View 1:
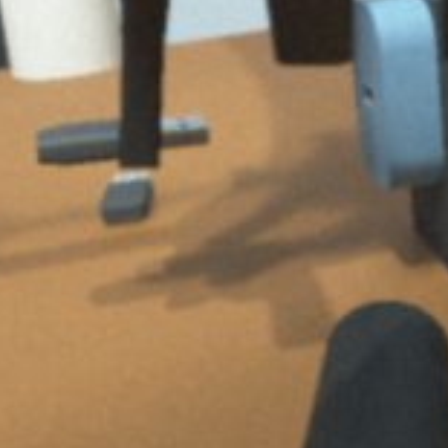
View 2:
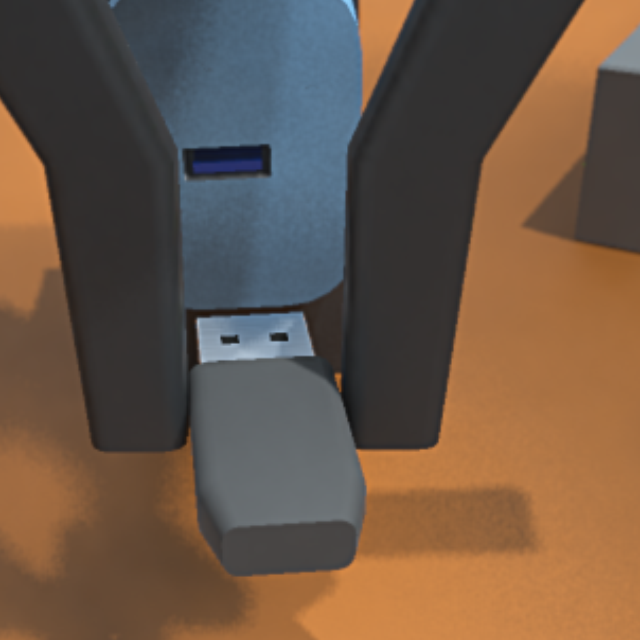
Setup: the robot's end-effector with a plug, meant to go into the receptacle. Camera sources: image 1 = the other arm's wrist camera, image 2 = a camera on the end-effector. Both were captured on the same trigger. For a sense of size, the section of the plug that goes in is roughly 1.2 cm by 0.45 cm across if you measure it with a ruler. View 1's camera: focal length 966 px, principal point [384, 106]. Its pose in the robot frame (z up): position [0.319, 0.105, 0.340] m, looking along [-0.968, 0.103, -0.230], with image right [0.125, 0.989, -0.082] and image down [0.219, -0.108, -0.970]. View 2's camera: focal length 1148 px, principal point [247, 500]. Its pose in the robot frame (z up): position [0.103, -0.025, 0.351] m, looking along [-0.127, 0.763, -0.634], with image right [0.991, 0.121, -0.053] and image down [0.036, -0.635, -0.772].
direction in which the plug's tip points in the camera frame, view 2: [-0.08, -0.59, 0.81]
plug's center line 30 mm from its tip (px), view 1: [78, 143]
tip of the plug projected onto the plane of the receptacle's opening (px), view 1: [371, 106]
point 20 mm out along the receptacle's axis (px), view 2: [224, 227]
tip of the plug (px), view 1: [205, 129]
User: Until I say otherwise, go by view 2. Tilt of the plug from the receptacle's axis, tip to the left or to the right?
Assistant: left
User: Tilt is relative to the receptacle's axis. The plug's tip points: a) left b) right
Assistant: a
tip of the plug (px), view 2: [250, 332]
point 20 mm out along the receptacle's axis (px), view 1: [291, 106]
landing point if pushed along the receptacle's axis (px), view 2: [249, 176]
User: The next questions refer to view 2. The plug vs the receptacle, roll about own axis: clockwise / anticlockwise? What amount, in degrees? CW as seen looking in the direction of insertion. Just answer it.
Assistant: clockwise, 2°
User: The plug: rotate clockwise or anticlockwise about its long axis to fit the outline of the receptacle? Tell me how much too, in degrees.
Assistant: anticlockwise, 2°
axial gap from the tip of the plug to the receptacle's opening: 41.9 mm
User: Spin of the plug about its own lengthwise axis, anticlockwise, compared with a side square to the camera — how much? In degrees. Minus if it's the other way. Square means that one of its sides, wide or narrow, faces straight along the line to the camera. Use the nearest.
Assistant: -8
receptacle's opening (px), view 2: [227, 163]
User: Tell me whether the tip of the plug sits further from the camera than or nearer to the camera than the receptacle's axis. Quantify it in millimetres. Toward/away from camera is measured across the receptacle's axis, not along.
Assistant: further, 1.9 mm
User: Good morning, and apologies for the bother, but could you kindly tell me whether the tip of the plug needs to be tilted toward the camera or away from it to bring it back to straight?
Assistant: Toward
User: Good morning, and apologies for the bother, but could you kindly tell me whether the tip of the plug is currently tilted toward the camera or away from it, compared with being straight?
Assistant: Away
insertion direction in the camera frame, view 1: [0.97, -0.13, 0.22]
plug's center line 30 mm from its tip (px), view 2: [278, 486]
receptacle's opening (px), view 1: [367, 96]
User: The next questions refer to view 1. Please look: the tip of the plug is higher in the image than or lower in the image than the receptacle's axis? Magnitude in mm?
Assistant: lower, 2.8 mm
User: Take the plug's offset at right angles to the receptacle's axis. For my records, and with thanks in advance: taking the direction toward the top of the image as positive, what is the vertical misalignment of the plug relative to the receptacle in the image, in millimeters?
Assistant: -2.8 mm
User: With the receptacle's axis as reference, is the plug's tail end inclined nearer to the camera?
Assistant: yes
